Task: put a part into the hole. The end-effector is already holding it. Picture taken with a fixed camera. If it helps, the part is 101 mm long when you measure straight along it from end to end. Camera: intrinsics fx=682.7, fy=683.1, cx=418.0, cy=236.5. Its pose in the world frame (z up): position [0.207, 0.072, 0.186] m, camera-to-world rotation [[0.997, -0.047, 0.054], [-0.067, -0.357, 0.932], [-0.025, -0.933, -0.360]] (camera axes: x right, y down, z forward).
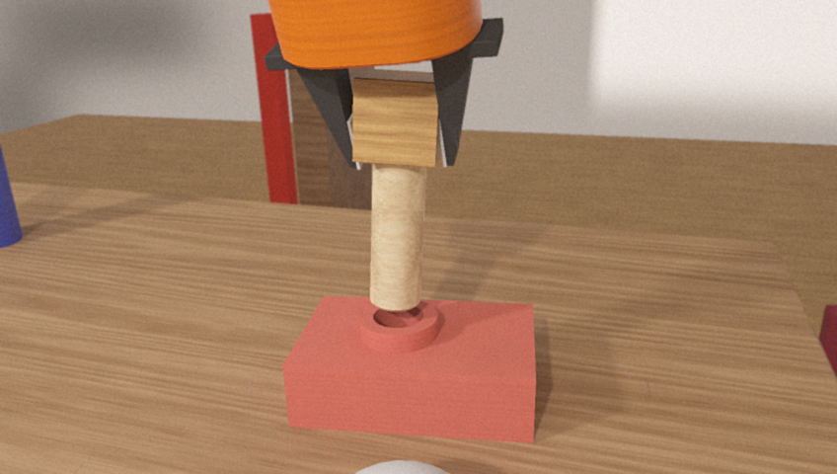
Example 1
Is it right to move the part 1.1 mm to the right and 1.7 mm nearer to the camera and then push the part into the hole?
Not yet. Swing the part's back end 4° to the left, pivoting on its tip. Then make that move, and push it straight in.

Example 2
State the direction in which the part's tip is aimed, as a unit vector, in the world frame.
[-0.07, -0.01, -1.00]

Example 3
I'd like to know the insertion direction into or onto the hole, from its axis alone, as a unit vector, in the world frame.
[0.00, 0.00, -1.00]

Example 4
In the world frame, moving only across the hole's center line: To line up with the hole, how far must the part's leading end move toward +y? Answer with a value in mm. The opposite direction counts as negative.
-1.7

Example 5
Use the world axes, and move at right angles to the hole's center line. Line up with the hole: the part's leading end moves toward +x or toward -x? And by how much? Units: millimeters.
1.1 mm +x

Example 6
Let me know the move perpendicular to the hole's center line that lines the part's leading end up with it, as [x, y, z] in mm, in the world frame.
[1.1, -1.7, 0.0]

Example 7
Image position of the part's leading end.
(395, 302)

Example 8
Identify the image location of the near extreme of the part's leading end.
(395, 311)

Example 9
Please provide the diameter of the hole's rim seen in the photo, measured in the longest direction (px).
51

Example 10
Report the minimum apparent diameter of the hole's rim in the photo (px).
24

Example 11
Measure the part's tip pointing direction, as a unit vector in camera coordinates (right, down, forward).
[-0.04, 0.94, 0.34]

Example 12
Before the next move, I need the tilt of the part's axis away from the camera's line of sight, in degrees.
64

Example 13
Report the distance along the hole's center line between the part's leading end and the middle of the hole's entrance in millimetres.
6.1 mm

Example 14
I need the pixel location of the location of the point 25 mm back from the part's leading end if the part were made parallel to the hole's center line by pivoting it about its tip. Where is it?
(393, 251)

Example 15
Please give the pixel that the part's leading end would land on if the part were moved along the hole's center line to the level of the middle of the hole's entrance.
(395, 314)
